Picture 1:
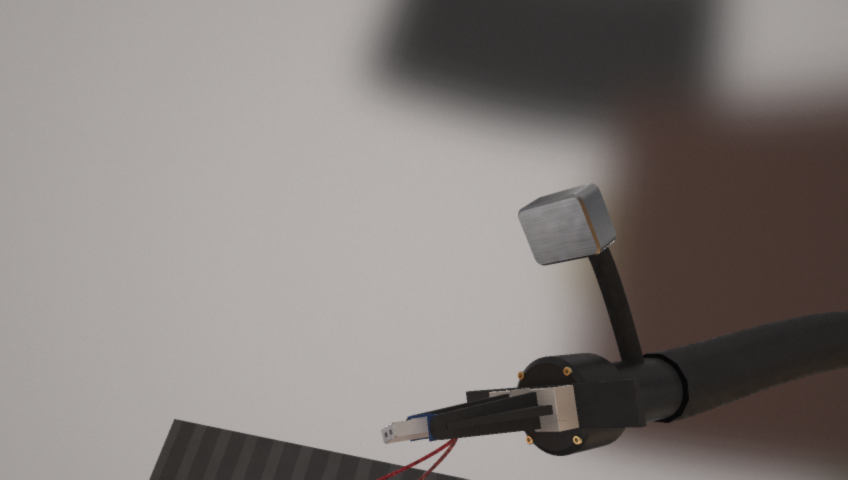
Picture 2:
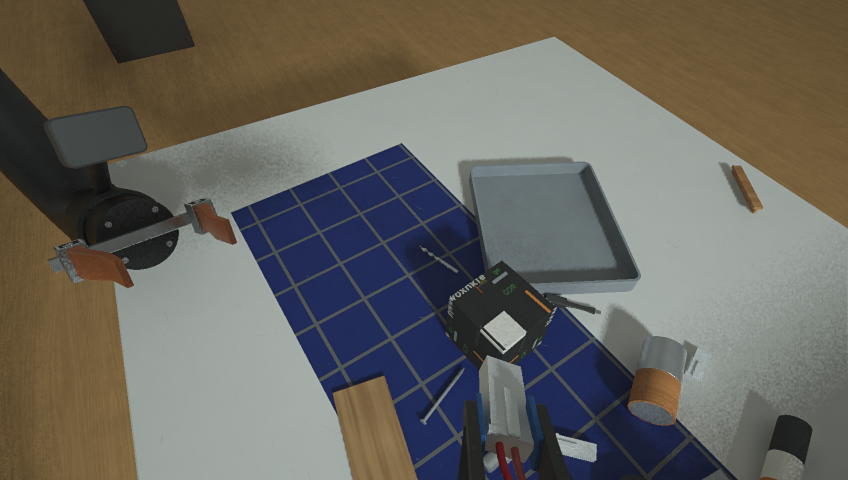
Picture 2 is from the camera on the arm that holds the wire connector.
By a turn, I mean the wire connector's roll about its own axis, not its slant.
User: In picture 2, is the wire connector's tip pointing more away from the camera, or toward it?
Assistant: Away
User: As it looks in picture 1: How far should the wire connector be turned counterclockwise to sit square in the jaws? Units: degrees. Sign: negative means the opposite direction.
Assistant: -17
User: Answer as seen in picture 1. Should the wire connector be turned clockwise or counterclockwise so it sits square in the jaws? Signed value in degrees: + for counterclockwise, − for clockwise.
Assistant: -17
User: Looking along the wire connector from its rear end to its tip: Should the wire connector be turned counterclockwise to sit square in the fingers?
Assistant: Yes
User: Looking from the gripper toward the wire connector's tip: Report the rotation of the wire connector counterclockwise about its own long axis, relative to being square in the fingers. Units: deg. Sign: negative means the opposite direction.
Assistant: -17
